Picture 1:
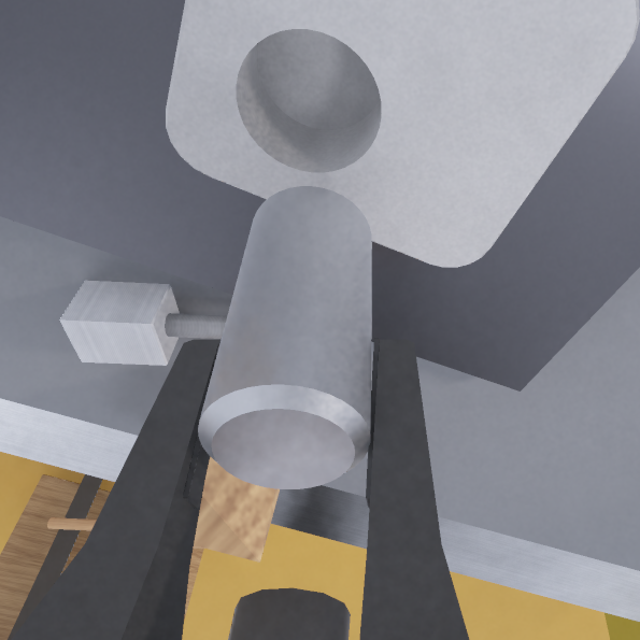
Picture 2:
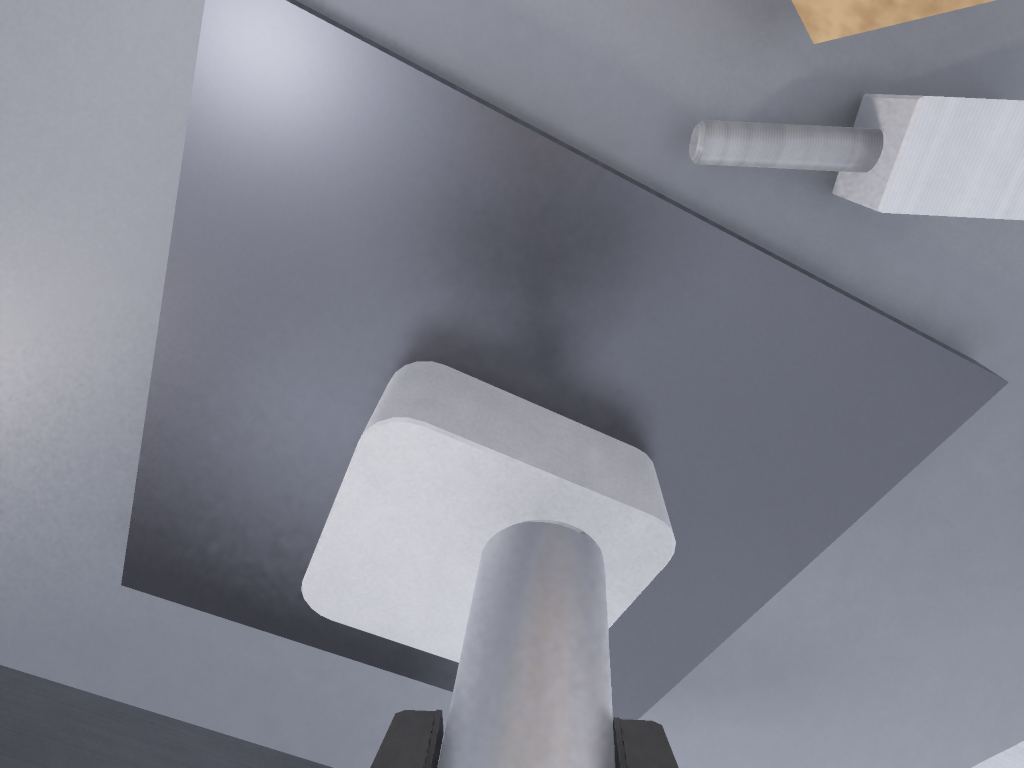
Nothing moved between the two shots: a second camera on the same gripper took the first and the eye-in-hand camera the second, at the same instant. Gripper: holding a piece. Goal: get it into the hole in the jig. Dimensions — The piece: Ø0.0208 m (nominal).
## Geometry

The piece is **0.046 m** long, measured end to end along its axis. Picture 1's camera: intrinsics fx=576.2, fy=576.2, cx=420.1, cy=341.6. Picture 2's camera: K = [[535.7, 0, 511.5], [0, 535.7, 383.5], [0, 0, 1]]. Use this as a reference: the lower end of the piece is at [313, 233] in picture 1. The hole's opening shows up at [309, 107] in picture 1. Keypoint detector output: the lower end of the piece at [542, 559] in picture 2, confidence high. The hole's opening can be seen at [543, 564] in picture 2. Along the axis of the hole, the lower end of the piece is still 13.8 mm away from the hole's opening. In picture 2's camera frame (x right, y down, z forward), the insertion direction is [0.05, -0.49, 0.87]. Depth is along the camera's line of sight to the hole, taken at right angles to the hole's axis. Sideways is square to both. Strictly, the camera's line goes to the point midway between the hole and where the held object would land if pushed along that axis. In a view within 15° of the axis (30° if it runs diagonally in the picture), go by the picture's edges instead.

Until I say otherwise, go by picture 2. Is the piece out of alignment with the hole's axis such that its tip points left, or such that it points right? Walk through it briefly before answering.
Tip at [542, 559]
30 mm back along its center line: [528, 750]
If it were straight, that would be at [541, 750]
The difference has a component of 13.8 px left
At about 8.22 px/mm, that's 13.8 / 8.22 = 1.7 mm
Its tail end leans asin(1.7 / 30) = 3° that way, so its tip points right
Answer: right
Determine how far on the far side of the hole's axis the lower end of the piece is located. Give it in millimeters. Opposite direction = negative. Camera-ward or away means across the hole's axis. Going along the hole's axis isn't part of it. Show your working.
Picture 2: tip at [542, 559], hole at [543, 564]
Picture 1: tip at [313, 233], hole at [309, 107]
Let g be the gap along the axis, d the offset away from picture 2's camera, and s the offset to the right in picture 2
s ≈ -0.1 mm
In picture 2 it looks -0.9 mm out along the axis: 0.74 g + 0.67 d = -0.9
In picture 1 it looks 19.5 mm out along the axis: 0.42 g - 0.82 d + 0.38 s = 19.5
Solving: g = 13.9 mm, d = -16.7 mm
Answer: -16.7
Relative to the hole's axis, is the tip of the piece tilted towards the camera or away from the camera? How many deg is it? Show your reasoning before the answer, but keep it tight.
If it were straight, the piece would be seen about 47° from end-on
It's seen about 48° from end-on
Its tail end leans 48 - 47 = 1° away from the camera, so its tip points towards the camera
Answer: 1° towards
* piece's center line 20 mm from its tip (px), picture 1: [303, 307]
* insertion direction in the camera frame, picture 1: [0.00, -0.71, 0.70]
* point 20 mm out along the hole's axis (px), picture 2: [542, 654]
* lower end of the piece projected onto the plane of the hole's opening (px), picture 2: [542, 503]
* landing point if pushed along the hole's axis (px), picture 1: [322, 192]
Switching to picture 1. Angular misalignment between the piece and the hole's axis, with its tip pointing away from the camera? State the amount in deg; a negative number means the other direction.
1
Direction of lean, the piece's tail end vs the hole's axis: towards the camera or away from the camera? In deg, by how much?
1° towards
